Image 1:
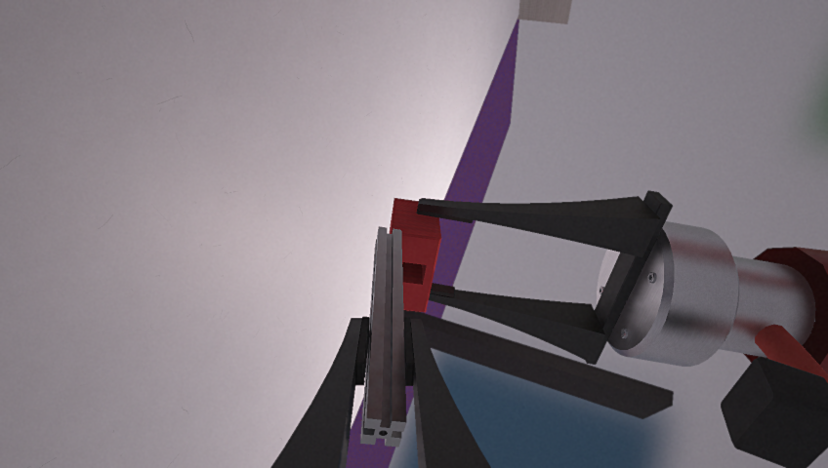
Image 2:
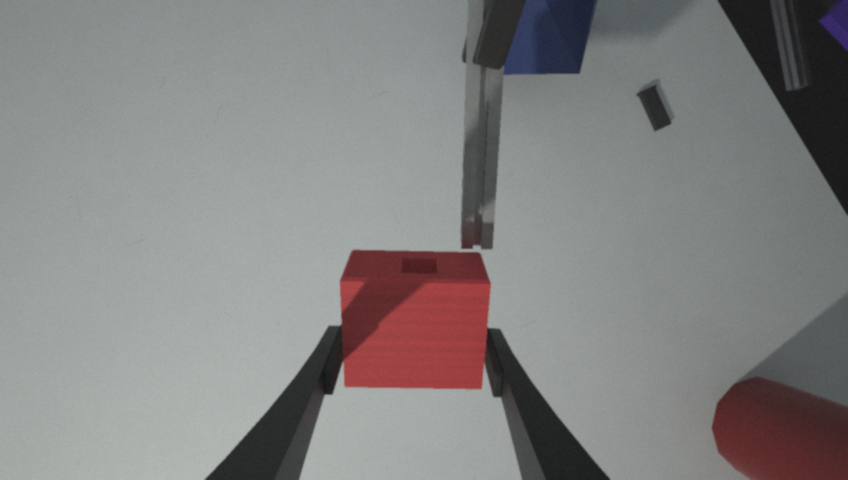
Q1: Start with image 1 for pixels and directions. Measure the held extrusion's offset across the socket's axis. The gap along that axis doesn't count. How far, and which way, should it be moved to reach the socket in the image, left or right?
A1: 11.8 mm right
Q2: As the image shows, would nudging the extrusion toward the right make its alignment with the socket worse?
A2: No
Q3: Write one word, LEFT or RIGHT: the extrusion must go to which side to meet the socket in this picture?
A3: RIGHT
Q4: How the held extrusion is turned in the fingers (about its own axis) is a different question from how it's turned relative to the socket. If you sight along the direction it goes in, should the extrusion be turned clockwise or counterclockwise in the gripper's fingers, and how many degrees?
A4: Counterclockwise, 9.1 degrees
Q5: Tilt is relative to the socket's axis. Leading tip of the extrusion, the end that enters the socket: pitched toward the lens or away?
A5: Toward the lens
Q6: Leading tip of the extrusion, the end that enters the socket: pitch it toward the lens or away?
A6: Away
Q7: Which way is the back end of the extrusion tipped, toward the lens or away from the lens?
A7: Away from the lens
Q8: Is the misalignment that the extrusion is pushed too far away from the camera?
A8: No
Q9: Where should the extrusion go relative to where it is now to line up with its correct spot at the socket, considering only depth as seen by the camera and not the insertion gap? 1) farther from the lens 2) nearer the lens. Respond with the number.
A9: 1
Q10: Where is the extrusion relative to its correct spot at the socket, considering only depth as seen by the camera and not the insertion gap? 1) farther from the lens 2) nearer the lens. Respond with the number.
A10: 2
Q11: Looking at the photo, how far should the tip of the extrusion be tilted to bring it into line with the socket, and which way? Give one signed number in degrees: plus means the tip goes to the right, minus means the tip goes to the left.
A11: 2.0°
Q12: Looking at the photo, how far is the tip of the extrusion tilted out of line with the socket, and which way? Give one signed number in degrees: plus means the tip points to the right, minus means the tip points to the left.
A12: -2.0°
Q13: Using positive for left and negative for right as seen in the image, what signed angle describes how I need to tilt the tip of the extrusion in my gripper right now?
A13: -2.0°
